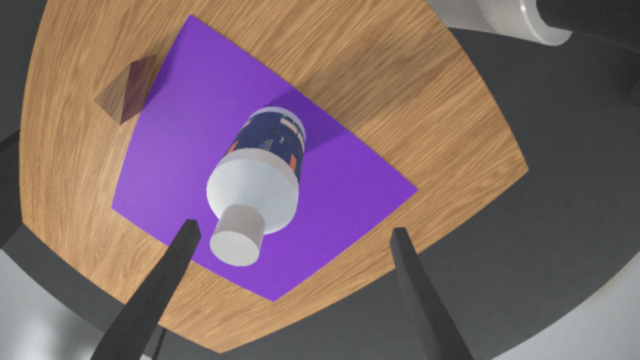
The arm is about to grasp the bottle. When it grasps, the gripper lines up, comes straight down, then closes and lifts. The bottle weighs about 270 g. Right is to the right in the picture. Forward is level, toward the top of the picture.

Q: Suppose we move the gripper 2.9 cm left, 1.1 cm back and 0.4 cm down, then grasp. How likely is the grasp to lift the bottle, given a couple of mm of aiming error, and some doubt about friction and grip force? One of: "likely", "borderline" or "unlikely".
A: likely

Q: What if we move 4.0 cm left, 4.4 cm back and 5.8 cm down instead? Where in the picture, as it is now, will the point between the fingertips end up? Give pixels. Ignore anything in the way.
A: (251, 222)

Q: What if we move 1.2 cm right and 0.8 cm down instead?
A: (317, 224)

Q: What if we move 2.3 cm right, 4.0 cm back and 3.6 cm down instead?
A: (333, 240)

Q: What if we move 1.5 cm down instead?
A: (295, 215)

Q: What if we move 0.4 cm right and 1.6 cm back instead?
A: (302, 255)

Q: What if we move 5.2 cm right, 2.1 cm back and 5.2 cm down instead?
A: (375, 204)

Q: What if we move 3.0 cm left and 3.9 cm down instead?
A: (249, 189)

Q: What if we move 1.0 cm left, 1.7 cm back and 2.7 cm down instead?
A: (281, 224)
